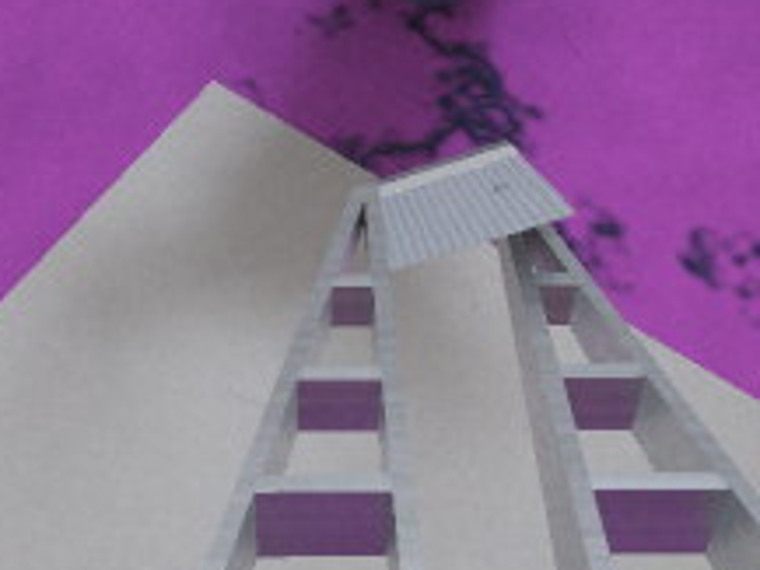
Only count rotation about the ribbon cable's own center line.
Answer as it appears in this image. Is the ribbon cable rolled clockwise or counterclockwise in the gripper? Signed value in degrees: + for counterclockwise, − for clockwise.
+17.5
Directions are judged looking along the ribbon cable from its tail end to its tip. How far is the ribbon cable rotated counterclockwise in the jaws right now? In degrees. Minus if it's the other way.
+17.5
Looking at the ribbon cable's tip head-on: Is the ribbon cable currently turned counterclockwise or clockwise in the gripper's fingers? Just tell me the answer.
clockwise
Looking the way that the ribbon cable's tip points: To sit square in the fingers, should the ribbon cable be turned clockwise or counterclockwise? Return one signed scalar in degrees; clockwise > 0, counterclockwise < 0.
+17.5
